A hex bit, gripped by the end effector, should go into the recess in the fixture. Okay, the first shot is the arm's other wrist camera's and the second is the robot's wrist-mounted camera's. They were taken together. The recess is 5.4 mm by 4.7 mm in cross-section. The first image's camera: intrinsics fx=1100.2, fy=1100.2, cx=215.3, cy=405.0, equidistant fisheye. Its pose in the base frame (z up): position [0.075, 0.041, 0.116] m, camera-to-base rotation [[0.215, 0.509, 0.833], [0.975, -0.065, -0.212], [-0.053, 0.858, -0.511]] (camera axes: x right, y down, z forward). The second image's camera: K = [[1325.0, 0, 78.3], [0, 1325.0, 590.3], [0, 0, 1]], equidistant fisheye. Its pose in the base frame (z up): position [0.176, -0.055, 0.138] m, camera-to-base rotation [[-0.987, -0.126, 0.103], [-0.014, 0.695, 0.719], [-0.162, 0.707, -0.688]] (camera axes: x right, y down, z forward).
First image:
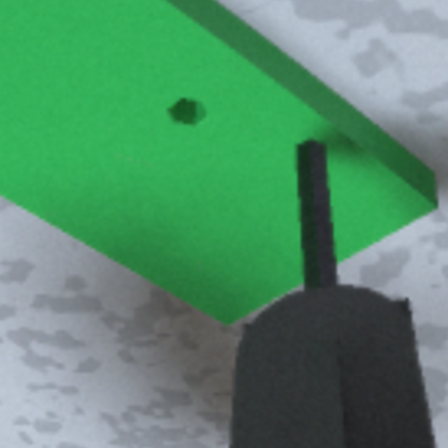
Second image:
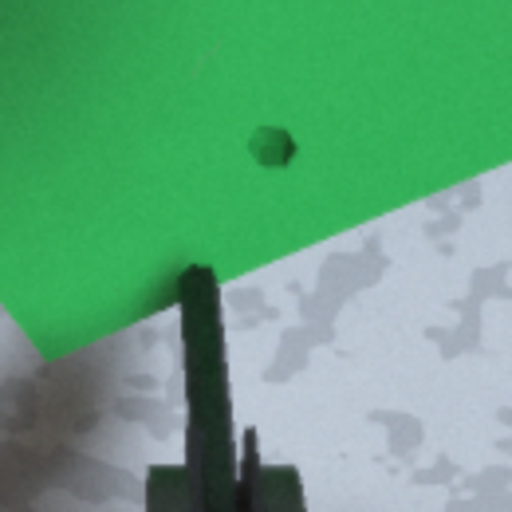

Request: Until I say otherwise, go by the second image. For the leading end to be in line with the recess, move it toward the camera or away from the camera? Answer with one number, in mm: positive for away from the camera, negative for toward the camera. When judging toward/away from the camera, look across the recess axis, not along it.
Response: -16.0
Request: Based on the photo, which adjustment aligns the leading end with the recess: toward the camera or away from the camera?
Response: toward
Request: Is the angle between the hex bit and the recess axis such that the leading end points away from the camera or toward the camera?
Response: toward
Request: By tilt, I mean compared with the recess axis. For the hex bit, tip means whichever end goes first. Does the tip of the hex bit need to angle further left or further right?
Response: Further right
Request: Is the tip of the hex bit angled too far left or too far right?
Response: Too far left
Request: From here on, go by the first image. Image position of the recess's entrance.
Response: (188, 113)
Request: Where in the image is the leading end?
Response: (310, 150)
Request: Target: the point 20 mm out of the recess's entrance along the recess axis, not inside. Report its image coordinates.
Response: (177, 224)
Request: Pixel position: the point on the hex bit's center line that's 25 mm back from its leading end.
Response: (320, 275)
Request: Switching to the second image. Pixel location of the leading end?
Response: (198, 278)
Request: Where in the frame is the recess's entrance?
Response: (271, 148)
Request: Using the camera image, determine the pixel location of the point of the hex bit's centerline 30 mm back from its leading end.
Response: (213, 463)
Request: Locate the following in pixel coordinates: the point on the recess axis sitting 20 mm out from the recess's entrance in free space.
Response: (262, 240)
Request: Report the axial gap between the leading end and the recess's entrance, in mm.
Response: 3.1 mm
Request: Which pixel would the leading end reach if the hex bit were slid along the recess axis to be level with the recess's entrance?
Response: (200, 264)
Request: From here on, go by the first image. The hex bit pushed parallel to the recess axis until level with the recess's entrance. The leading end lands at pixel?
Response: (310, 134)
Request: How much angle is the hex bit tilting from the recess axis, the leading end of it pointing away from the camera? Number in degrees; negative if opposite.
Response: +9
